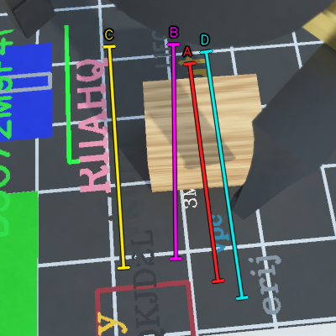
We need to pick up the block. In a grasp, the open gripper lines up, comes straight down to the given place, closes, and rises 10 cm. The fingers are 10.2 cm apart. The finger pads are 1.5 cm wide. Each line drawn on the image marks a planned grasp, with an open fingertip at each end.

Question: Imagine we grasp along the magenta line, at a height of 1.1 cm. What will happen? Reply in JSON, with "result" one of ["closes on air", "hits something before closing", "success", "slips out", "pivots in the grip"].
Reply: {"result": "success"}
